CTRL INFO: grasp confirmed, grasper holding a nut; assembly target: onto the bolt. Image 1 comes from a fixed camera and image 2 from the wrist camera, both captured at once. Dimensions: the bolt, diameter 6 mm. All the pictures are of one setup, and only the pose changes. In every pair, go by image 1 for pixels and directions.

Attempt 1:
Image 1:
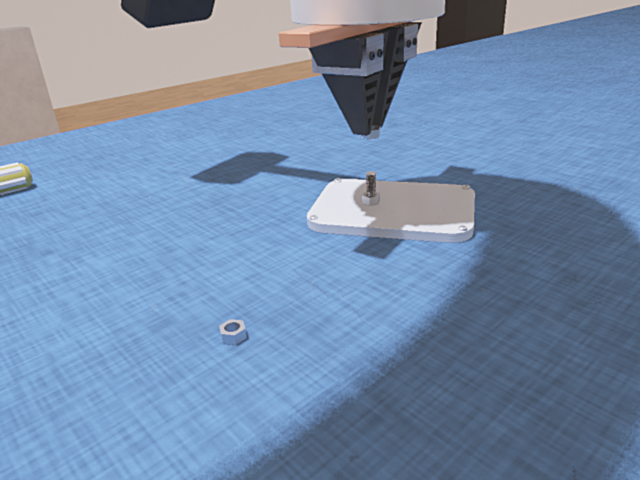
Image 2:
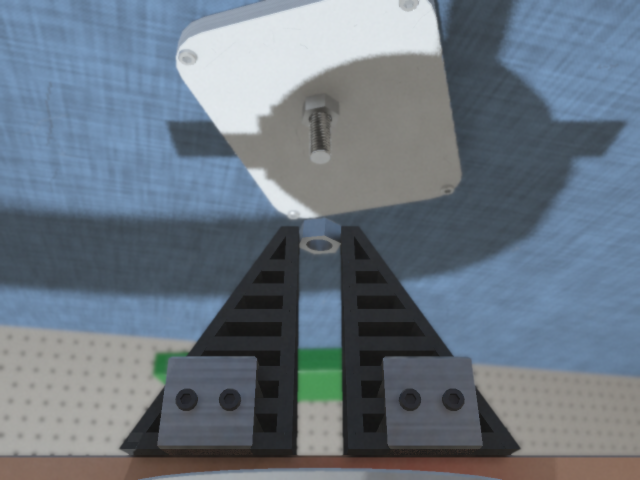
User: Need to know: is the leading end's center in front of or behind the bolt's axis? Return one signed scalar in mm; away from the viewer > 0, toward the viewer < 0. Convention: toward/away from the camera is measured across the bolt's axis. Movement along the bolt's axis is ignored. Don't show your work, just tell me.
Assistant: 0.1
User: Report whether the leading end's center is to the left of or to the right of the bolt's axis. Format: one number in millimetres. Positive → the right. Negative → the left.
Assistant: 0.0
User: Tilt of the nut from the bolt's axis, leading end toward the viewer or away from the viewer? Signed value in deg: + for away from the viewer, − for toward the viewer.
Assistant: 4
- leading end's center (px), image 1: (370, 136)
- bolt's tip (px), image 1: (371, 172)
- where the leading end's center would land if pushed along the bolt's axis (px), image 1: (371, 172)
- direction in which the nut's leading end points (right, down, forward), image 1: [0.05, 0.85, 0.52]
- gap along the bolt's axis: 21.5 mm

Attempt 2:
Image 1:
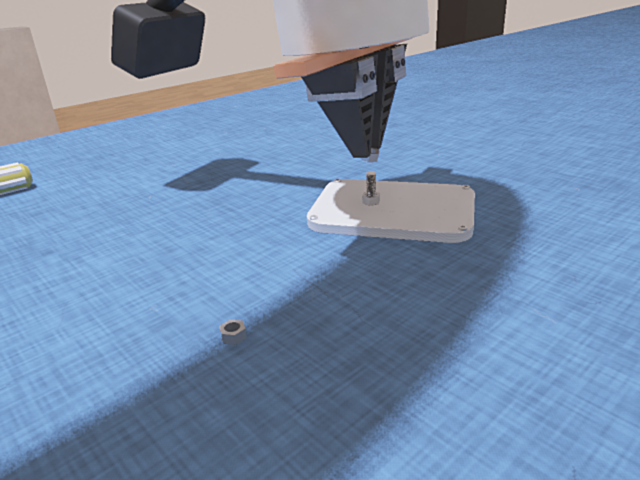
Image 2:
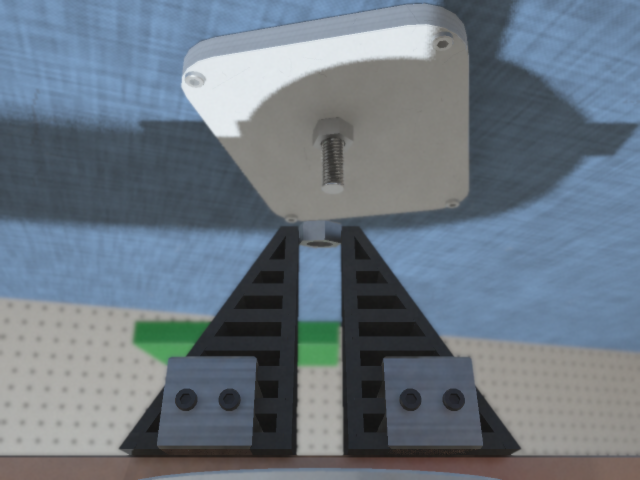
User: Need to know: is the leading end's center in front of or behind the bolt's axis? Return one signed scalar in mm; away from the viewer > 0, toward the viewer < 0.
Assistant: -3.1
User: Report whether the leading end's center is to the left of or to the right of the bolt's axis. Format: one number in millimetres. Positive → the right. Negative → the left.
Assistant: -0.9
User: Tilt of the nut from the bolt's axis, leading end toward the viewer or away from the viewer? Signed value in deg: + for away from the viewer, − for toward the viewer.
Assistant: 5
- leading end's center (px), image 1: (369, 158)
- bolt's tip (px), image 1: (371, 172)
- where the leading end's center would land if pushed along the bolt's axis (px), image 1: (369, 174)
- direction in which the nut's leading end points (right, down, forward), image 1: [-0.09, 0.83, 0.55]
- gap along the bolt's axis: 9.5 mm
